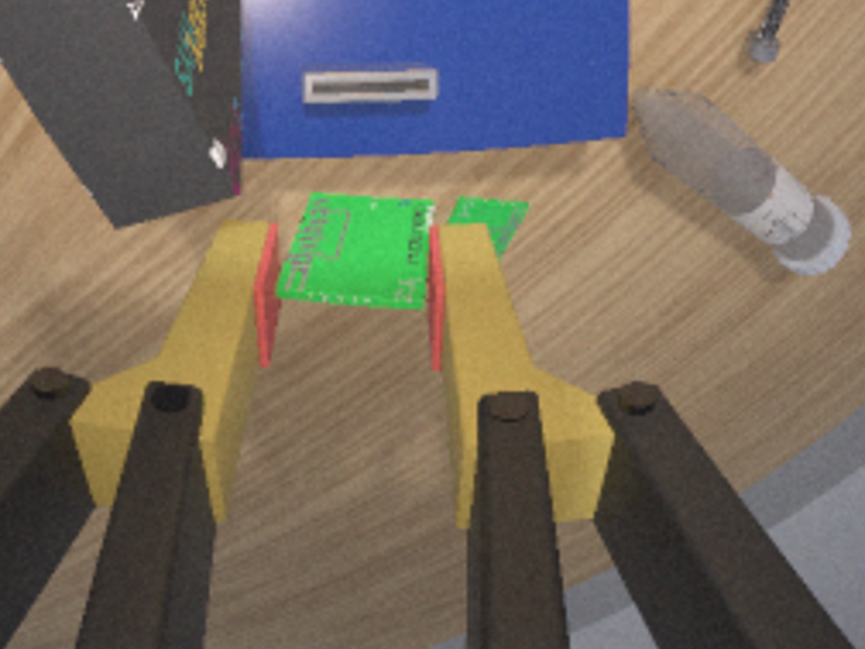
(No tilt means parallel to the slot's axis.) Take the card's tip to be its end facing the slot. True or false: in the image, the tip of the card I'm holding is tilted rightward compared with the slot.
True

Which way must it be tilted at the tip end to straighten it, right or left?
left

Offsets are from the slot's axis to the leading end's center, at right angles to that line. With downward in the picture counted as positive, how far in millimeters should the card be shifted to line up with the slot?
-20.7 mm

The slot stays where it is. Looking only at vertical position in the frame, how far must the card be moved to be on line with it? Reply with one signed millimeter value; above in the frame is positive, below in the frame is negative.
+20.7 mm

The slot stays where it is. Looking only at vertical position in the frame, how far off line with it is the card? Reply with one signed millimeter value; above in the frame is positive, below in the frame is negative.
-20.7 mm

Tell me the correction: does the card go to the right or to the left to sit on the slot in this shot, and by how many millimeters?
To the right, 1.8 millimeters

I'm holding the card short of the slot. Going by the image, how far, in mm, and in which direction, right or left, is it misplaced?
1.8 mm, left

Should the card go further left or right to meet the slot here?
right

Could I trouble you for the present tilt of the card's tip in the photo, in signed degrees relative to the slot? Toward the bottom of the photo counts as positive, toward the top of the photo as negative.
-14°
